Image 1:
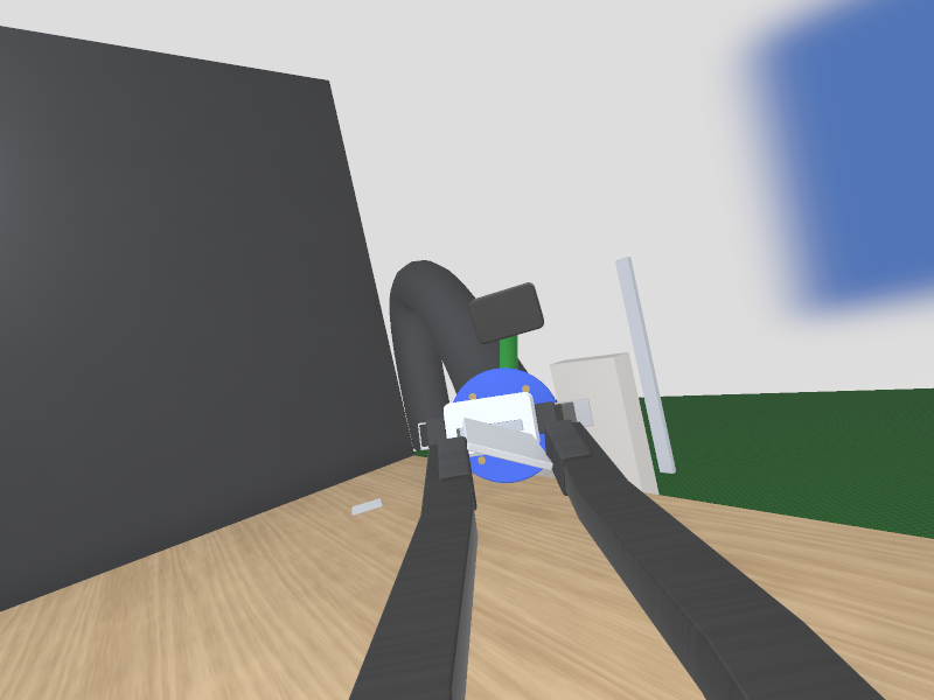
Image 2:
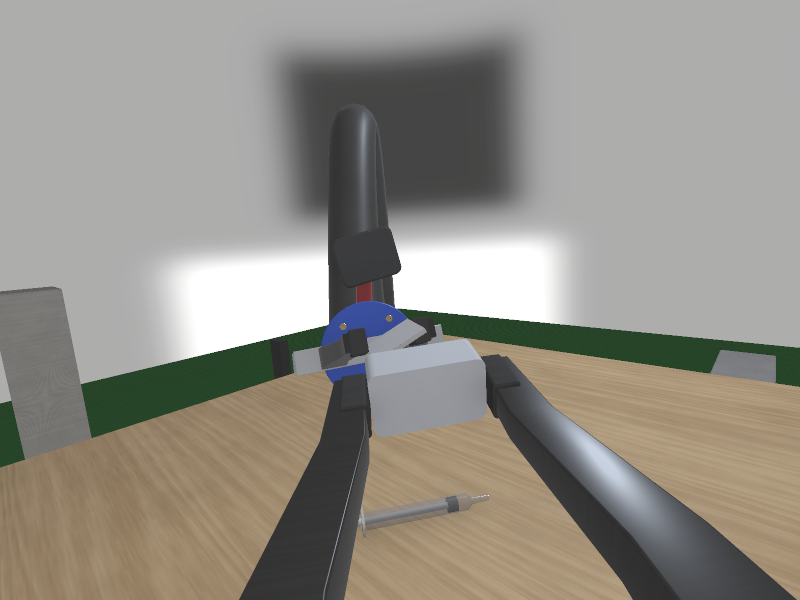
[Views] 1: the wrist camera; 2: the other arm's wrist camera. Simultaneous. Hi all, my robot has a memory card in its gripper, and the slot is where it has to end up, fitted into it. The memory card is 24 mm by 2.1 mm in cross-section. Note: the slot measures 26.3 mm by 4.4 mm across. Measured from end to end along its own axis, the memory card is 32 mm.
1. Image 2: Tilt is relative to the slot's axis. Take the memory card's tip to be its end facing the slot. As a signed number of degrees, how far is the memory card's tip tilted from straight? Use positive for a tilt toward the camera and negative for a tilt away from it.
+13°
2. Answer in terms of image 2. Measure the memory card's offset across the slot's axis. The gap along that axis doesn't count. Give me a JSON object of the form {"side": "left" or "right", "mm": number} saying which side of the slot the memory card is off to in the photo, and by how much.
{"side": "left", "mm": 3.5}
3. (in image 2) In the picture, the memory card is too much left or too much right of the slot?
Too much left
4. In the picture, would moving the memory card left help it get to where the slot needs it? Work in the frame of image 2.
No
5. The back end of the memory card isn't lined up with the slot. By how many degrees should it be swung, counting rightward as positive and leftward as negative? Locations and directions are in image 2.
+8°
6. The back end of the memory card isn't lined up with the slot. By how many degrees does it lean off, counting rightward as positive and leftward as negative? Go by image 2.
-8°
